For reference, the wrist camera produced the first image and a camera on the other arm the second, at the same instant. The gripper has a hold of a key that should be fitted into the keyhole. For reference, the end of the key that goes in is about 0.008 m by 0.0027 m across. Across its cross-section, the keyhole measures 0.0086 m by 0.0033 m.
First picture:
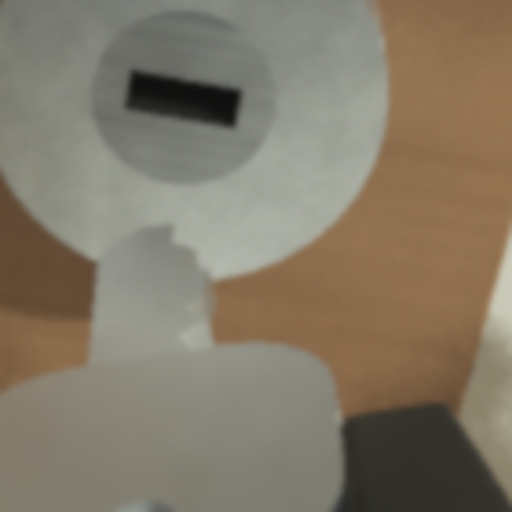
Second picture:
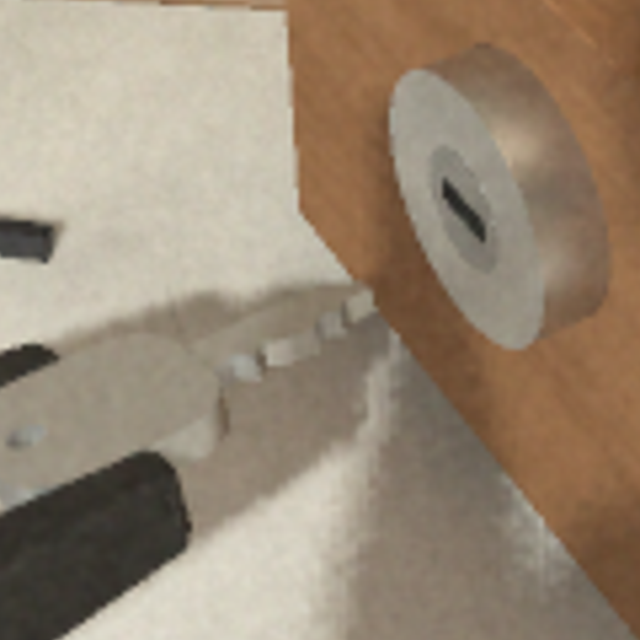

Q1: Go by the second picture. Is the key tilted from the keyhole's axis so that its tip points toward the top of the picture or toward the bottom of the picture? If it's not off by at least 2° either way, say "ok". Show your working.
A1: Tip at (367, 295)
30 mm back along its center line: (104, 419)
If it were straight, that would be at (100, 413)
The difference has a component of 6.6 px toward the bottom of the picture
At about 10.39 px/mm, that's 6.6 / 10.39 = 0.6 mm
Its back end leans asin(0.6 / 30) = 1° that way, so its tip points toward the top of the picture
Answer: ok
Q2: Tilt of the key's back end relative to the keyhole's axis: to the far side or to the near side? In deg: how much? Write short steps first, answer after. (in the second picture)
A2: If it were straight, the key would be seen about 71° from end-on
It's seen about 70° from end-on
Its back end leans 71 - 70 = 1° to the near side, so its tip points to the far side
Answer: 1° to the near side
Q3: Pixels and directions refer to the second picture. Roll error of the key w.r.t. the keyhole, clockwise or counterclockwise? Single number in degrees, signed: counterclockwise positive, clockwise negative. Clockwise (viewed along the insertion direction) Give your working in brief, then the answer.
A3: Across its tip, its midline runs from (365, 284) to (370, 307)
Matched to the keyhole, that would run from (367, 286) to (368, 305)
So it's rolled about 20° counterclockwise
Answer: 20
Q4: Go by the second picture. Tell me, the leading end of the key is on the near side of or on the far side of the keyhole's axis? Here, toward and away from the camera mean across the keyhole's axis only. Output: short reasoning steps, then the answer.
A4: The second picture: tip at (367, 295), keyhole at (463, 209)
The first picture: tip at (159, 243), keyhole at (183, 99)
Let g be the gap along the axis, d the offset away from the second picture's camera, and s the offset downward in the second picture
s ≈ 4.1 mm
In the second picture it looks 12.6 mm out along the axis: 0.93 g + 0.38 d = 12.6
In the first picture it looks -0.7 mm across the axis (right is positive): -0.72 d + 0.7 s = -0.7
Solving: g = 11.5 mm, d = 5.0 mm
Answer: Far side
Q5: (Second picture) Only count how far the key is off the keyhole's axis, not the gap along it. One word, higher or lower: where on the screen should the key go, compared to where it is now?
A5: higher
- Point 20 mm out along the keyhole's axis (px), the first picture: (171, 214)
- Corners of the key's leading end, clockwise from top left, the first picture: (139, 228), (172, 223), (179, 257), (146, 262)
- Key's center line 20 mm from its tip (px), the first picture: (153, 385)
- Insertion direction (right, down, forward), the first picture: [0.03, -0.50, 0.87]
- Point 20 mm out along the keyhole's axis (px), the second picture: (293, 283)
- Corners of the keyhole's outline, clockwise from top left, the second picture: (442, 174), (485, 222), (485, 246), (442, 197)
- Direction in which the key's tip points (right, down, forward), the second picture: [0.83, -0.33, 0.45]
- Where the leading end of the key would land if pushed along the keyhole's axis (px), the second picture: (462, 253)
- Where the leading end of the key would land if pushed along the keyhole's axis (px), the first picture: (167, 176)
